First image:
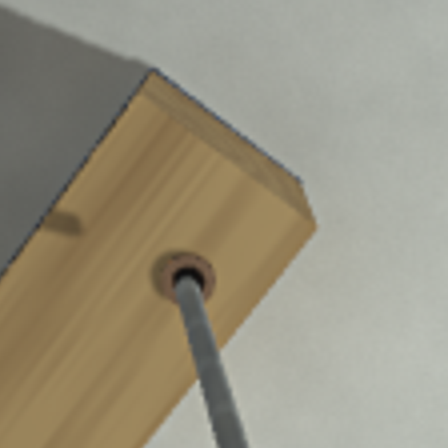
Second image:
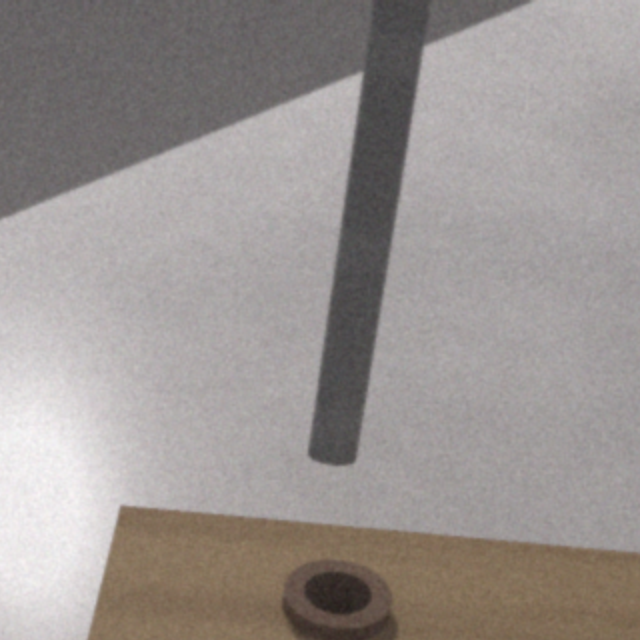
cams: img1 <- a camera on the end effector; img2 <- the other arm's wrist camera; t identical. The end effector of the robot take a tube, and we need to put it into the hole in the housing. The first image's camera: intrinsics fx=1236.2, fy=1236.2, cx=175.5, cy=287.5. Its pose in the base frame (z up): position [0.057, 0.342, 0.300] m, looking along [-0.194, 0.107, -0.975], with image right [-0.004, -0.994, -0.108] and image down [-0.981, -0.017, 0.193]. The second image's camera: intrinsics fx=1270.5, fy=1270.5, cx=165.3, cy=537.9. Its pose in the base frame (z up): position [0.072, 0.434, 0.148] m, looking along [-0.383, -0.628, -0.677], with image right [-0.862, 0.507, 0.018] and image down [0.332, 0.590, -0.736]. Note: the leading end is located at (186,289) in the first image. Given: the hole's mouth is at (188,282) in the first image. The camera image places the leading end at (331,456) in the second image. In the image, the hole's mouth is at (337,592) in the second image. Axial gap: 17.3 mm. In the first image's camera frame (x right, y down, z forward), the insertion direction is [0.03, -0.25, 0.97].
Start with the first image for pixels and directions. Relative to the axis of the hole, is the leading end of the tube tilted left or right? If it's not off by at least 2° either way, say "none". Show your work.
Leading end at (186,289)
50 mm back along its center line: (225,419)
If it were straight, that would be at (179,375)
The difference has a component of 45.7 px right
At about 6.74 px/mm, that's 45.7 / 6.74 = 6.8 mm
Its tail end leans asin(6.8 / 50) = 8° that way, so its leading end points left
Final answer: Left
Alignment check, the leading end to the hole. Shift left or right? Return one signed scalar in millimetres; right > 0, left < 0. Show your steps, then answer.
Leading end at (186,289), hole at (188,282)
Gap along the axis ≈ 17.3 mm
Pushed straight in, it lands at (188,267)
Its miss has a component of 0.1 px right
Scale that way ≈ 4.99 px/mm
Offset = 0.1 / 4.99 = 0.0 mm
Final answer: 0.0
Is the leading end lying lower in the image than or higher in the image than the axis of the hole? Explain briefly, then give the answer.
Leading end at (186,289), hole at (188,282)
Gap along the axis ≈ 17.3 mm
Pushed straight in, it lands at (188,267)
Its miss has a component of 14.6 px toward the top of the picture
Scale that way ≈ 4.84 px/mm
Offset = 14.6 / 4.84 = 3.0 mm
Final answer: Higher
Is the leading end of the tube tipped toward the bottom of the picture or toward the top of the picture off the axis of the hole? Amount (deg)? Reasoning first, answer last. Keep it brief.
Leading end at (186,289)
50 mm back along its center line: (225,419)
If it were straight, that would be at (179,375)
The difference has a component of 46.0 px toward the bottom of the picture
At about 6.37 px/mm, that's 46.0 / 6.37 = 7.2 mm
Its tail end leans asin(7.2 / 50) = 8° that way, so its leading end points toward the top of the picture
Final answer: 8° up
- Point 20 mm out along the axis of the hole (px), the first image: (186,308)
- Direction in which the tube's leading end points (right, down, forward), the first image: [-0.11, -0.39, 0.92]
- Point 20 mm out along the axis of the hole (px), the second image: (362,423)
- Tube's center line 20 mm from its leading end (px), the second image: (365,238)
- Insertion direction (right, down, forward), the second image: [-0.03, 0.80, 0.60]
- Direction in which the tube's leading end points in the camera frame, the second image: [-0.09, 0.90, 0.44]
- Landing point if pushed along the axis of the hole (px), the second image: (313,601)
